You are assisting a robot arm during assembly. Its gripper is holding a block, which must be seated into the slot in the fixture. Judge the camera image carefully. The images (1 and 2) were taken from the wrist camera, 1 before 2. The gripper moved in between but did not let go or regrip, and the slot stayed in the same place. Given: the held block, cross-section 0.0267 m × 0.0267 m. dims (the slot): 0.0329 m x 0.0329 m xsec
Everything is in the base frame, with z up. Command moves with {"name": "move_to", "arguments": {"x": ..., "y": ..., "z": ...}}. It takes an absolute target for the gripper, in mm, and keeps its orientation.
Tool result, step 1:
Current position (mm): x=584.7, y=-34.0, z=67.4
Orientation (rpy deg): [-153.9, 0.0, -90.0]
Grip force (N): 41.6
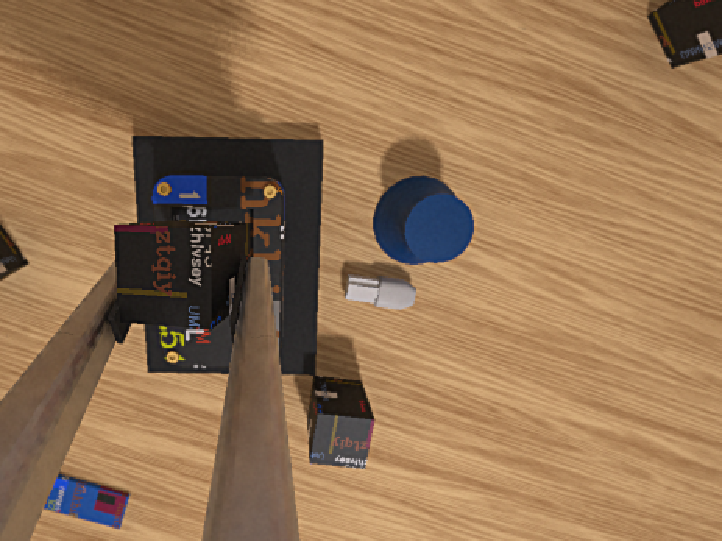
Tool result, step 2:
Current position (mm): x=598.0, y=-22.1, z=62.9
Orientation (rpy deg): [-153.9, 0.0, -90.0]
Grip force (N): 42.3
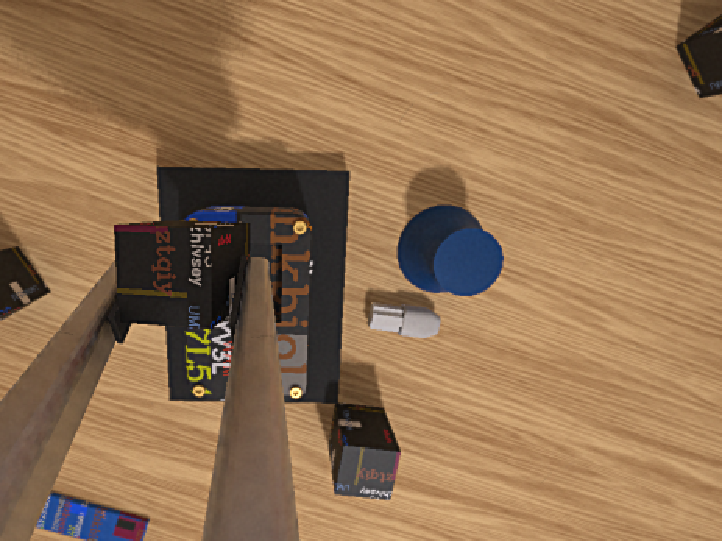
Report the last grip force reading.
42.3 N
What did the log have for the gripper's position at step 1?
x=584.7, y=-34.0, z=67.4
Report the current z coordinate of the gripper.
62.9
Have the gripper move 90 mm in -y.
{"name": "move_to", "arguments": {"x": 598.0, "y": -112.1, "z": 62.9}}
